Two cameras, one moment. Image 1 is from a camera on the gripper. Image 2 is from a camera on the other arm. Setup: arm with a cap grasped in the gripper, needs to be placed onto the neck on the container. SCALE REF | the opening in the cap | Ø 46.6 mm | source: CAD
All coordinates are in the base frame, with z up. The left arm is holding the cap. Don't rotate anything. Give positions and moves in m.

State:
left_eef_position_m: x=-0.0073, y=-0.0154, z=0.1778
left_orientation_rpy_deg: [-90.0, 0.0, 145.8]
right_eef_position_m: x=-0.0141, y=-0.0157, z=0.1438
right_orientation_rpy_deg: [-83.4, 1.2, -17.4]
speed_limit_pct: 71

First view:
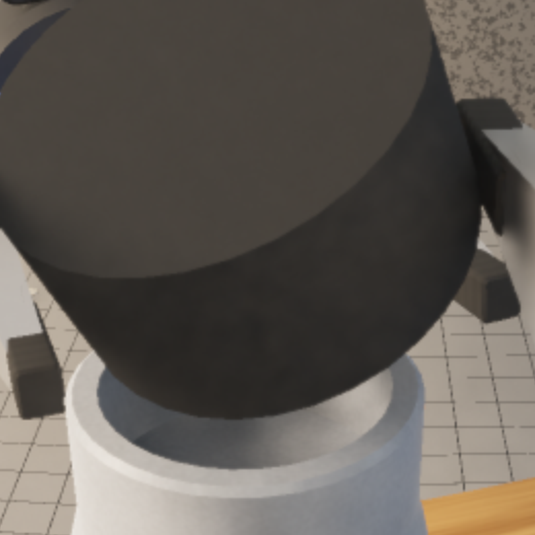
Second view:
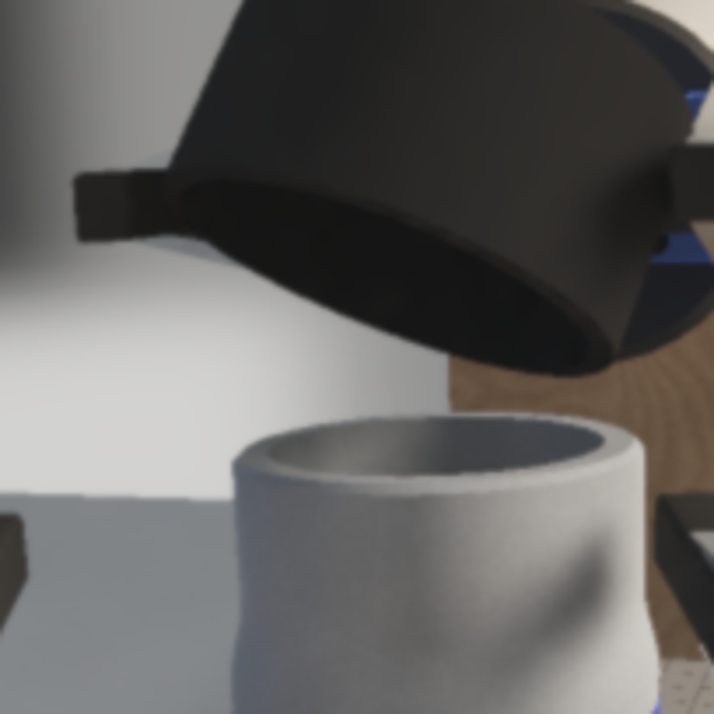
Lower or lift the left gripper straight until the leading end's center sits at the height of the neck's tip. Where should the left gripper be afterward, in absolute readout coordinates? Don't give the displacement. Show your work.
Now at x=-0.0073, y=-0.0154, z=0.1778
Move by x=0.0000, y=0.0000, z=-0.0183
x: -0.0073 + 0.0000 = -0.0073
y: -0.0154 + 0.0000 = -0.0154
z: 0.1778 - 0.0183 = 0.1595
Answer: x=-0.0073, y=-0.0154, z=0.1595
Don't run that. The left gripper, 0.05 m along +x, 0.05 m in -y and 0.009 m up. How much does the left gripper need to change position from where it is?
x=0.0500, y=-0.0500, z=0.0090
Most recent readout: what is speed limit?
71%
